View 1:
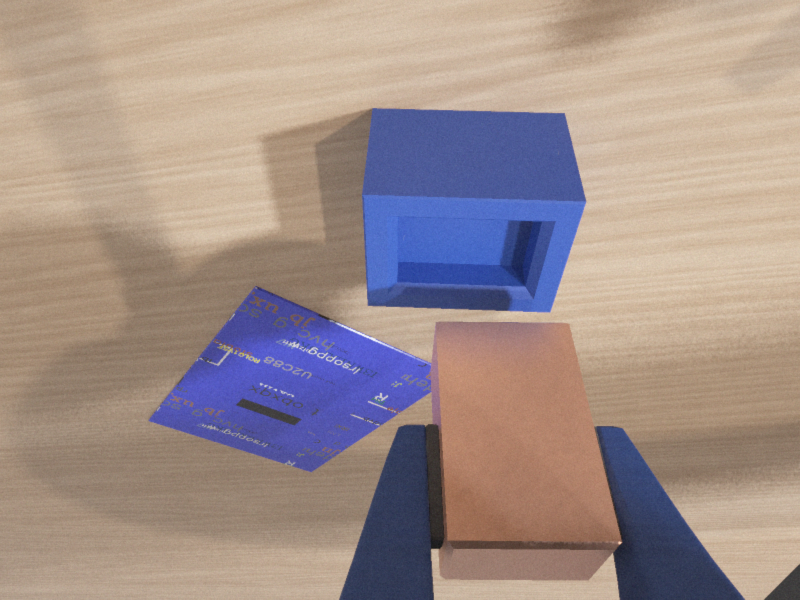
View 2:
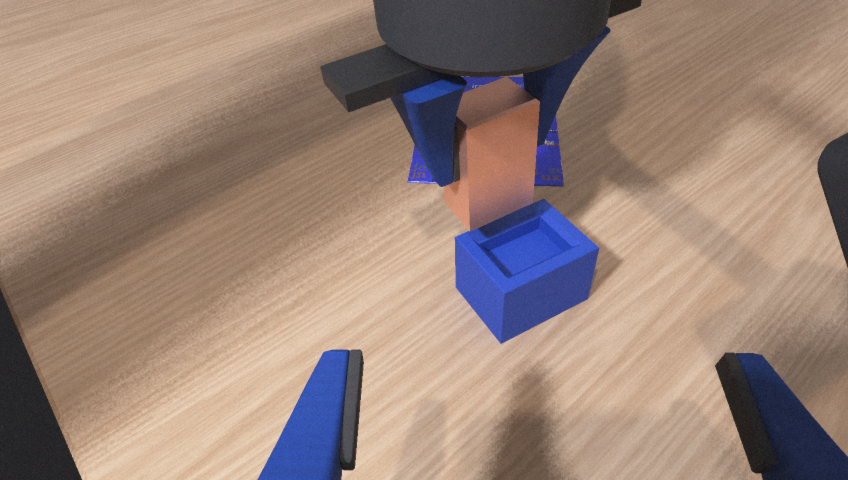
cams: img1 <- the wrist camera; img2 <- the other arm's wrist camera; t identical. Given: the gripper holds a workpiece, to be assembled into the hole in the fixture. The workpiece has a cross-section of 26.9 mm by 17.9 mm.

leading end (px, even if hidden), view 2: (488, 204)
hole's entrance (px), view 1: (465, 260)
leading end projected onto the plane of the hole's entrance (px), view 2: (487, 226)
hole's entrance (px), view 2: (525, 241)

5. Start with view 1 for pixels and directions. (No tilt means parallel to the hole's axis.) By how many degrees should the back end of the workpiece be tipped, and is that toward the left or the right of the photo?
3°, toward the left.

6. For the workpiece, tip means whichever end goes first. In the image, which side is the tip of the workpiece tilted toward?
Left
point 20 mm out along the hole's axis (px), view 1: (468, 338)
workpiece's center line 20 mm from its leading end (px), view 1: (506, 429)
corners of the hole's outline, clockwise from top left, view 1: (397, 223), (543, 228), (526, 293), (396, 288)
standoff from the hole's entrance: 11.0 mm
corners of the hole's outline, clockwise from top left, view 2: (479, 240), (540, 213), (573, 243), (509, 273)
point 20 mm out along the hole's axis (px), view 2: (529, 200)

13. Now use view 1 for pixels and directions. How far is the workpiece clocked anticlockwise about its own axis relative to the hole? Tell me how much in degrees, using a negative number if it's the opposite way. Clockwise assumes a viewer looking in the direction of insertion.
-1
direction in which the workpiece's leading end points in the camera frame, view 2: [0.08, 0.70, 0.71]

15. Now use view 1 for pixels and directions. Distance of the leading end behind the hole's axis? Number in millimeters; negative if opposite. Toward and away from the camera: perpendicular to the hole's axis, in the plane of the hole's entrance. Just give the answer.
15.3

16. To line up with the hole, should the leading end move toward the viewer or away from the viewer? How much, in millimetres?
15.3 mm toward
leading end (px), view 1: (495, 345)
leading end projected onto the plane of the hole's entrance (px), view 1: (492, 305)

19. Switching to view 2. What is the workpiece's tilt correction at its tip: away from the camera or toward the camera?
The tip needs 2° toward the camera.

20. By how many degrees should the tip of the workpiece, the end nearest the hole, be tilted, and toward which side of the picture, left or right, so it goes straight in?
2° to the left

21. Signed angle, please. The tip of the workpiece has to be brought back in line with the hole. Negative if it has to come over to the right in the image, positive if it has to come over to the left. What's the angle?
2°

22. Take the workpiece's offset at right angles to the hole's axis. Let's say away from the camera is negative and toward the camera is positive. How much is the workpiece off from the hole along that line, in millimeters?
-6.9 mm

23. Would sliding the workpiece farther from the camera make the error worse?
Yes
